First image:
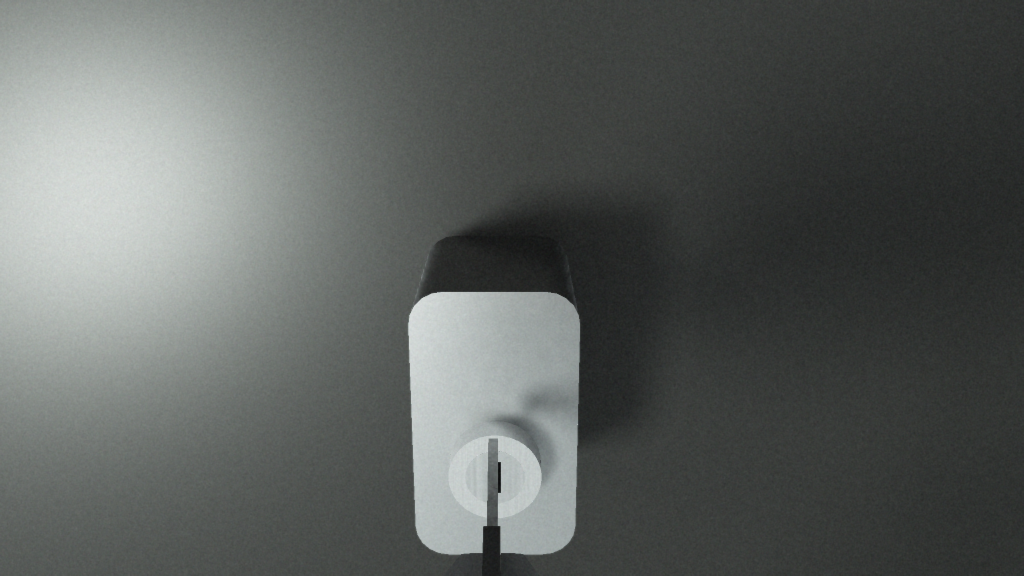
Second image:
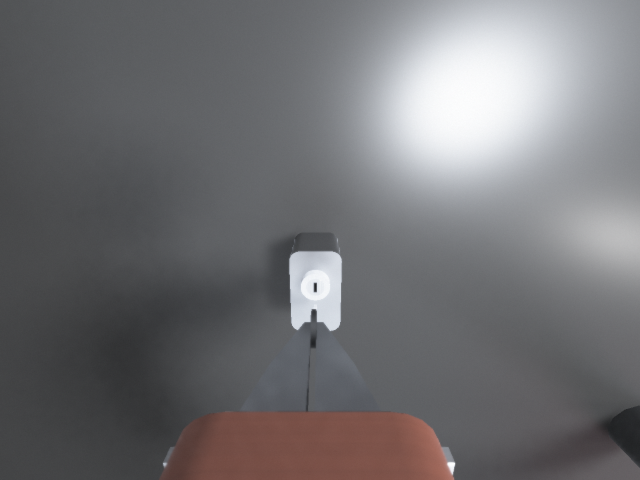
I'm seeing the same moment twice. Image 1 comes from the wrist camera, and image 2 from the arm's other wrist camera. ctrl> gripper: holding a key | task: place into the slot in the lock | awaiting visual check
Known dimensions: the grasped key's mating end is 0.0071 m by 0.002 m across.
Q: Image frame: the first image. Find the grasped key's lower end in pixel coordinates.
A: [493, 442]
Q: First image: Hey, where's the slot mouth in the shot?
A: [494, 477]
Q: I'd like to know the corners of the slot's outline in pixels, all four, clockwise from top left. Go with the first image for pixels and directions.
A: [488, 461], [500, 461], [500, 493], [489, 493]
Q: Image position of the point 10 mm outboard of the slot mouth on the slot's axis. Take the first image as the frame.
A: [494, 501]
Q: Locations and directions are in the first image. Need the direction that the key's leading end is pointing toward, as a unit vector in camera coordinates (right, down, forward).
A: [-0.01, -0.53, 0.85]
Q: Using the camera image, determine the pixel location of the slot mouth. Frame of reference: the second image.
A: [315, 287]
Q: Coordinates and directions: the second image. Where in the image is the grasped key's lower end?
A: [315, 307]
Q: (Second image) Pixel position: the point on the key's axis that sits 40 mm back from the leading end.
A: [313, 329]
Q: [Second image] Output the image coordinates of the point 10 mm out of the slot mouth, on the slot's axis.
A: [315, 294]
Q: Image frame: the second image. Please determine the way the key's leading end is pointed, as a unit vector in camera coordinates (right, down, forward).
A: [0.01, -0.08, 1.00]
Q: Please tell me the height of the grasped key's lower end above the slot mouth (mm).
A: 6.4 mm
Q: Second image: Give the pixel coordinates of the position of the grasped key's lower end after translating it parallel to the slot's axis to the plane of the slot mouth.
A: [315, 302]
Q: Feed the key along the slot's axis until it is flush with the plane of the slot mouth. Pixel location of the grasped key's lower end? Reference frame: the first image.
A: [493, 428]
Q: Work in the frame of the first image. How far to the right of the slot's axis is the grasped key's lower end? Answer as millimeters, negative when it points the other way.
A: -0.6
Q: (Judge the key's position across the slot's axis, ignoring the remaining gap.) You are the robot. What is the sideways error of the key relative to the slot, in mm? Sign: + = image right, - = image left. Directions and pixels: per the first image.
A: -0.6 mm
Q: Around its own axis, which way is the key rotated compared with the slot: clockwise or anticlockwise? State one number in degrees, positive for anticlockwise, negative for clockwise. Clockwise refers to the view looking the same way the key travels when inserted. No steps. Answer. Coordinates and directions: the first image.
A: 0
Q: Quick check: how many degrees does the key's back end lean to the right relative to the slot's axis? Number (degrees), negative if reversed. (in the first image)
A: 1
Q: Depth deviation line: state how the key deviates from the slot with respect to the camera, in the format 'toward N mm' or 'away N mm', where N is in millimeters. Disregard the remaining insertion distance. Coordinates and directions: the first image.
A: toward 11.9 mm
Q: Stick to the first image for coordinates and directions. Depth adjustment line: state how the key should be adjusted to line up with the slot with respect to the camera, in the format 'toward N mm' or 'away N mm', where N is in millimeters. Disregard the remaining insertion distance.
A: away 11.9 mm
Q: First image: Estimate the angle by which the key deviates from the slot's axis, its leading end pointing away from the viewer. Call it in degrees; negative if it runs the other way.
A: -14
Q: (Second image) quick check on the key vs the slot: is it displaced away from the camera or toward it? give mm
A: away from the camera, 11.9 mm
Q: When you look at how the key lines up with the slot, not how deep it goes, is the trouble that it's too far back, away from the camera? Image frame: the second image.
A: Yes
